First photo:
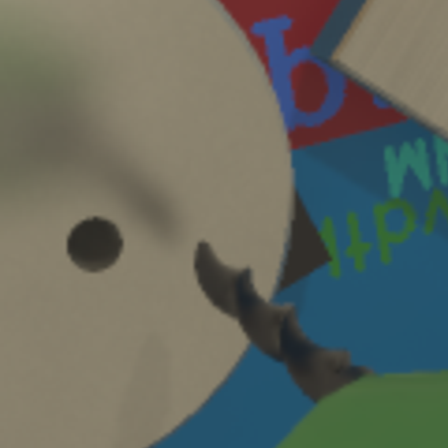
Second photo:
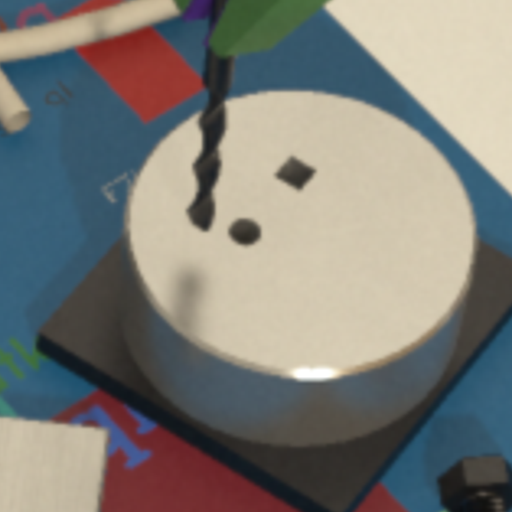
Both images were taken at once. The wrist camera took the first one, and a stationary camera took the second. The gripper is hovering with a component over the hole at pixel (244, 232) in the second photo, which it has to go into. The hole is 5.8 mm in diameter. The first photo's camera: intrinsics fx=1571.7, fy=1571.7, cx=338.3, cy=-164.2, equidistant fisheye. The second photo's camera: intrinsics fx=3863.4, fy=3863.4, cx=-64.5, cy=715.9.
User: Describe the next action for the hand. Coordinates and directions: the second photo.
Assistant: Shift the component 8.1 mm to the right and 5.0 mm away from the viewer. Then push it straight in.

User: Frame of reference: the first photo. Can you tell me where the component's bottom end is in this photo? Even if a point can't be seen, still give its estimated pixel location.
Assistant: (207,263)

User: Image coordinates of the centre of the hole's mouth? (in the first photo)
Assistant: (94,244)

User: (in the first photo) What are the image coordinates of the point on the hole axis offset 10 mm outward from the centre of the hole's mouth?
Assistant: (117,271)

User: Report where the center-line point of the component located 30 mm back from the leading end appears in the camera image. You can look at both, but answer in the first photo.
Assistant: (313,360)

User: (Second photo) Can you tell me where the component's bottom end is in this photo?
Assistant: (199,222)

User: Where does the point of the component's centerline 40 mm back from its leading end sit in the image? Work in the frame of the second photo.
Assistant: (217,75)

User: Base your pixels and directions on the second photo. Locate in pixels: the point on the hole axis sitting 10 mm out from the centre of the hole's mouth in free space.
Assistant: (250,197)

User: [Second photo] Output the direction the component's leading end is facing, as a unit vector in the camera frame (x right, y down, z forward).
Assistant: [-0.02, 0.48, 0.88]

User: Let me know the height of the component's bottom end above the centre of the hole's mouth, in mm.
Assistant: 7.9 mm

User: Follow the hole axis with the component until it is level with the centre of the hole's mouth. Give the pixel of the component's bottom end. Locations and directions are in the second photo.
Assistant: (195,249)

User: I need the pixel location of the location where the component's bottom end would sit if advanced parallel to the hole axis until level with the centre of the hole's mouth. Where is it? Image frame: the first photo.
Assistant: (185,243)

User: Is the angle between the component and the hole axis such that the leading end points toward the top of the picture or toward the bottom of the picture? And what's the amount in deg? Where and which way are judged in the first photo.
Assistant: 0.0 degrees
